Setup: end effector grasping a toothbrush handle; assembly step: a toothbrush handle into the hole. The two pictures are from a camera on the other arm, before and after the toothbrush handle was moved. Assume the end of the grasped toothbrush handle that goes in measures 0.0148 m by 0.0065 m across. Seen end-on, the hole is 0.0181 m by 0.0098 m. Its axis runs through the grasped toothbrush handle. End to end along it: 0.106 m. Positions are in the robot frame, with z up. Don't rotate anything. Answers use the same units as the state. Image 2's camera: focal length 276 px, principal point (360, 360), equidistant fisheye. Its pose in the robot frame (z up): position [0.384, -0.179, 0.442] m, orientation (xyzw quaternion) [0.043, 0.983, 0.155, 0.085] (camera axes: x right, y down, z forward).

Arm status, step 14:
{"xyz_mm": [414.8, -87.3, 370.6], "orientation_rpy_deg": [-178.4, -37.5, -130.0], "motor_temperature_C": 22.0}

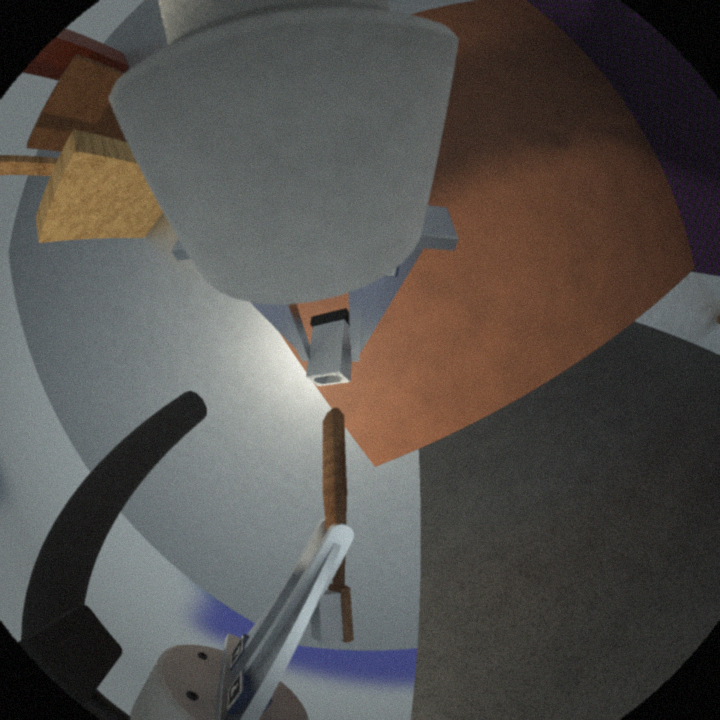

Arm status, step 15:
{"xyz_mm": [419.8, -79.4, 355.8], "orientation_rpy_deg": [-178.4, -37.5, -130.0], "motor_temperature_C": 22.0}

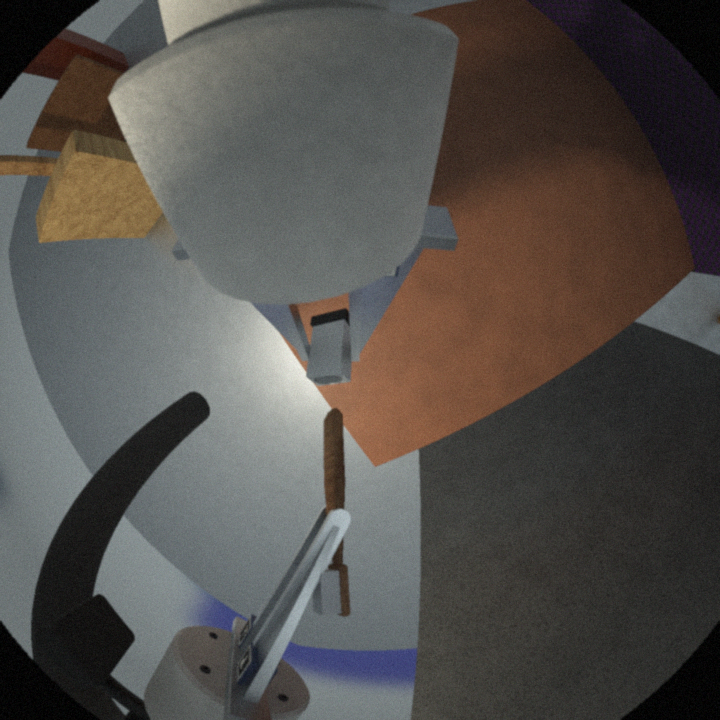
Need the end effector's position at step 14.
[414.8, -87.3, 370.6]
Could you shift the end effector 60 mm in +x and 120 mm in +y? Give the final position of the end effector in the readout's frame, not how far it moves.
[479.8, 40.6, 355.8]
